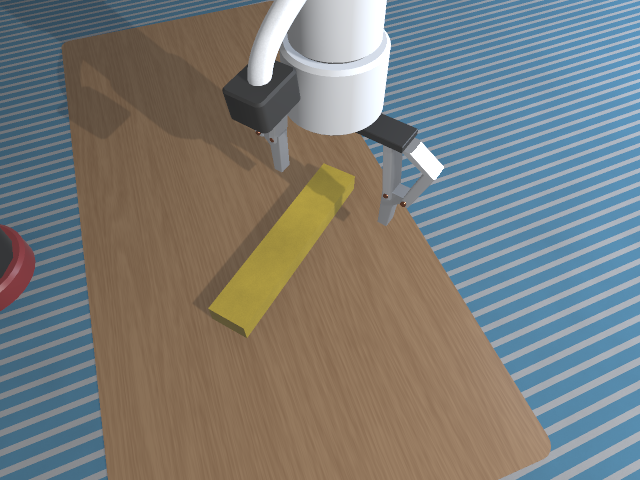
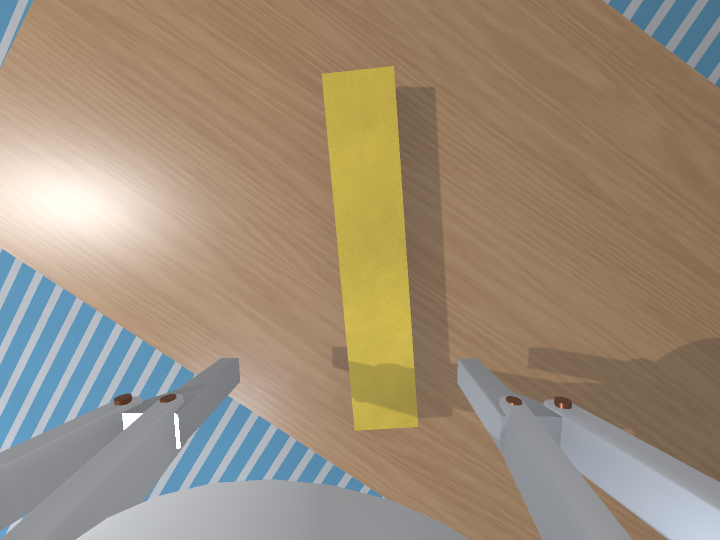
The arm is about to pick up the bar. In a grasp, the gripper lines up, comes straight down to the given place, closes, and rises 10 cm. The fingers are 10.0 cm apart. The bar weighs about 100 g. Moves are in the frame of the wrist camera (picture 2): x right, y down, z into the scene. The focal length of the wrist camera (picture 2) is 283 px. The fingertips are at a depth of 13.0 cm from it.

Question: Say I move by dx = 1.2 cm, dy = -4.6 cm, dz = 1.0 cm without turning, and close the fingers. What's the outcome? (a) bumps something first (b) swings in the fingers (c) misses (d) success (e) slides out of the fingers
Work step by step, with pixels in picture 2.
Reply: Open fingertips: (273, 270) and (476, 268)
Their height above the table: 2.3 cm
Way in: clear.
Between the pads: nothing. They close 0.5 cm short of it.
Answer: c

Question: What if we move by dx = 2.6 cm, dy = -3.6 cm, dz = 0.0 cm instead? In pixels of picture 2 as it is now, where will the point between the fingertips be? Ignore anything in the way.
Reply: (404, 292)
